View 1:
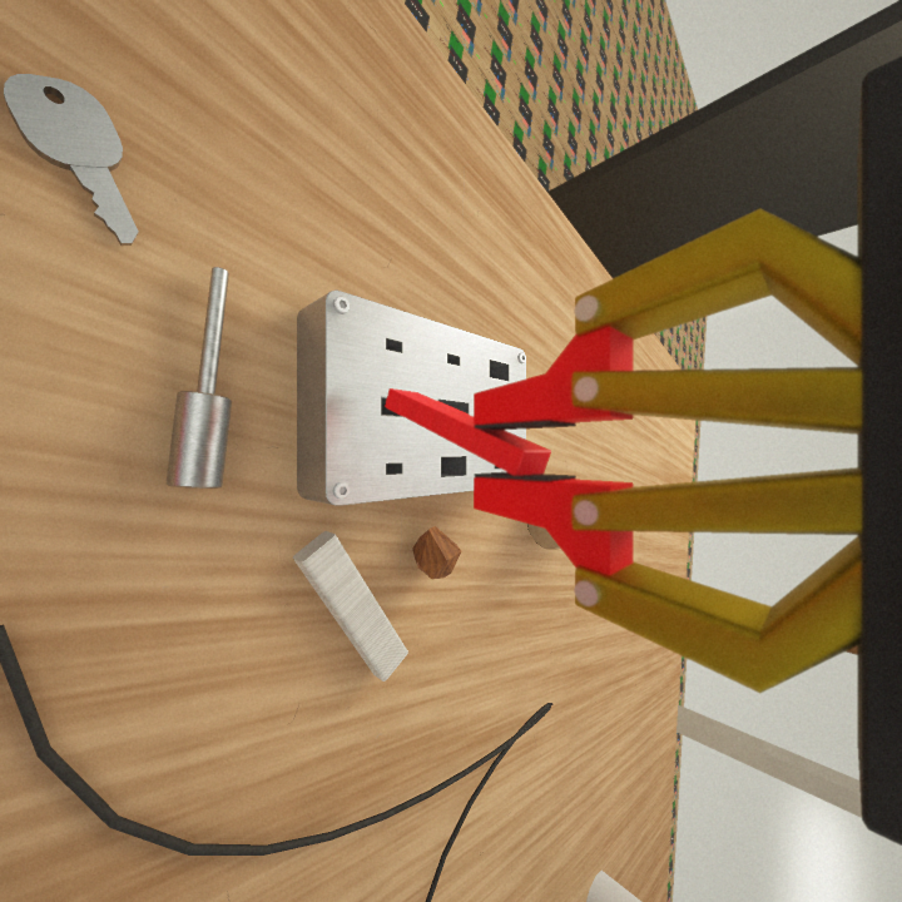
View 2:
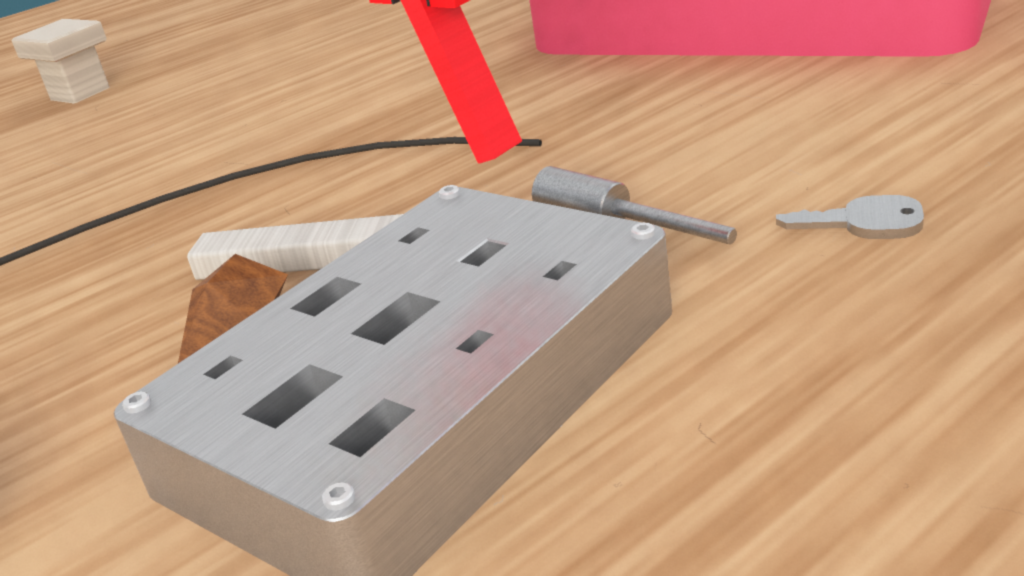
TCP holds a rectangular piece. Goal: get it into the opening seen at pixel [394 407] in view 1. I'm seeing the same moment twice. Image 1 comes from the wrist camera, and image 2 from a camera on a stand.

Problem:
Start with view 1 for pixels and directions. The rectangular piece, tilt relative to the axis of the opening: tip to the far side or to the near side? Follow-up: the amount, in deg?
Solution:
5 degrees to the far side
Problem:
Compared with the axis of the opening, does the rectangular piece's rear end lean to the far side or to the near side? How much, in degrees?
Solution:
5 degrees to the near side
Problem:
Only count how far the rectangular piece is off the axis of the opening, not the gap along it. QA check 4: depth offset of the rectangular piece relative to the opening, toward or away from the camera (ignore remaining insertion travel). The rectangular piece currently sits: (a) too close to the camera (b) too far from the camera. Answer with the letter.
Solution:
a
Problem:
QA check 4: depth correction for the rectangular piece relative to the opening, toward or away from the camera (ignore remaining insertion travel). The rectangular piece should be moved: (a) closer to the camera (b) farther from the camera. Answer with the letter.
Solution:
b
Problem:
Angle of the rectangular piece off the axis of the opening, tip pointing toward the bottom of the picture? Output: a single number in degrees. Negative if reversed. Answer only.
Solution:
-21
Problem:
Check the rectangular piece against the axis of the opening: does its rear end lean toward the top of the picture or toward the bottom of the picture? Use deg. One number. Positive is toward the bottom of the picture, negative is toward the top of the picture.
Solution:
21
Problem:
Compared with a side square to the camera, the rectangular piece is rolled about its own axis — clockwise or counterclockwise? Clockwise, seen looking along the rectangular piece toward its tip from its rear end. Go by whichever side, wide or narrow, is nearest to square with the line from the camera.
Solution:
Counterclockwise
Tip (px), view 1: (401, 399)
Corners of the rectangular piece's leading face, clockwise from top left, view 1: (388, 387), (417, 391), (412, 409), (384, 406)
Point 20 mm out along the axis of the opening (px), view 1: (427, 402)
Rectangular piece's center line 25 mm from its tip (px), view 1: (449, 422)
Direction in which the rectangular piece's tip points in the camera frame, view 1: [-0.65, -0.36, 0.67]
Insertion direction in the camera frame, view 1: [-0.70, 0.00, 0.71]
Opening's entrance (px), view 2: (482, 252)
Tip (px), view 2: (500, 152)
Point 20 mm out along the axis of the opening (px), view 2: (469, 183)
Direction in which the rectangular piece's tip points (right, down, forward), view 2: [0.42, 0.87, 0.25]
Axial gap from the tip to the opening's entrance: 22.4 mm
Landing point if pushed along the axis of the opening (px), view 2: (513, 228)
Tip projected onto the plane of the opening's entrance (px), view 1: (364, 404)
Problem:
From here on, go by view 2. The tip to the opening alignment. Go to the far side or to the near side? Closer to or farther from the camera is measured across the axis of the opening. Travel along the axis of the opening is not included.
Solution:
Near side
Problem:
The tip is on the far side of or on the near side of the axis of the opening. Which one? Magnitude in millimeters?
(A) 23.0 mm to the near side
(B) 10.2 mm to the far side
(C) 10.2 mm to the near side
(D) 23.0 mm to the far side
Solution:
B
